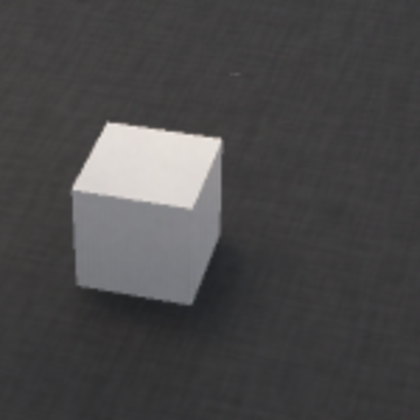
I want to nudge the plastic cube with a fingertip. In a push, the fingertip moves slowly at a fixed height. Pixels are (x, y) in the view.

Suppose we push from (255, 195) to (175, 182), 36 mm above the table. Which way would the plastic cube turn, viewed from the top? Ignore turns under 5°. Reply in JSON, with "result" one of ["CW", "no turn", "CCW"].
{"result": "no turn"}

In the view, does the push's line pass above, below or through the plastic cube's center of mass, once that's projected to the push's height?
Through it

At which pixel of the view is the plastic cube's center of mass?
(149, 212)

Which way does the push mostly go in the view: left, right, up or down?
left
